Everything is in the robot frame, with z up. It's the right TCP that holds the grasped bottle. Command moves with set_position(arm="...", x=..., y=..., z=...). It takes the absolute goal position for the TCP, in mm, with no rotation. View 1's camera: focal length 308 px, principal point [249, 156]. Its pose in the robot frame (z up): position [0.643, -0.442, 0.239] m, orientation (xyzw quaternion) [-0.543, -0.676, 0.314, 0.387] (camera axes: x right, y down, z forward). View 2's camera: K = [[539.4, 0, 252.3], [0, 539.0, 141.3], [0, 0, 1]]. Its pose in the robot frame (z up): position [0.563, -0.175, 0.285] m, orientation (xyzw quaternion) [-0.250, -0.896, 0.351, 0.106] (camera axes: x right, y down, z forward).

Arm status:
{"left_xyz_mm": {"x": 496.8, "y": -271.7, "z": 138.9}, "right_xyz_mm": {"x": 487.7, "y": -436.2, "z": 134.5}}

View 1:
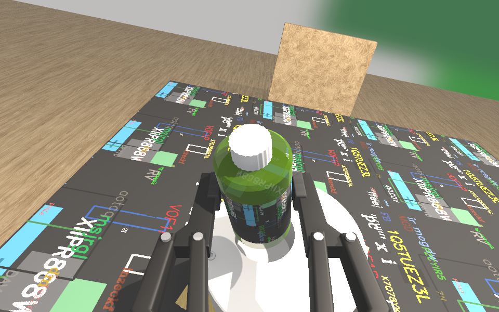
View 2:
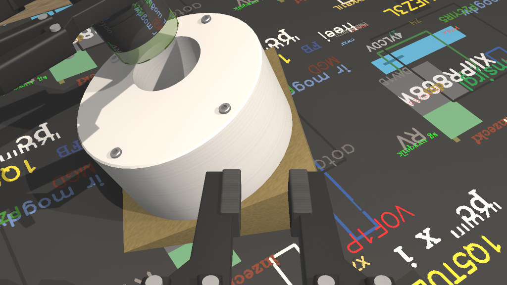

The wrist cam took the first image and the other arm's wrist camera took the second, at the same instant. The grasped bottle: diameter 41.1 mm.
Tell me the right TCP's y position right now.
-436.2
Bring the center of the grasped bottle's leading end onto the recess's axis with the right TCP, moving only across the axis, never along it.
set_position(arm="right", x=487.2, y=-433.6, z=135.1)
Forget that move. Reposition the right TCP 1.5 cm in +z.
set_position(arm="right", x=487.7, y=-436.2, z=149.5)
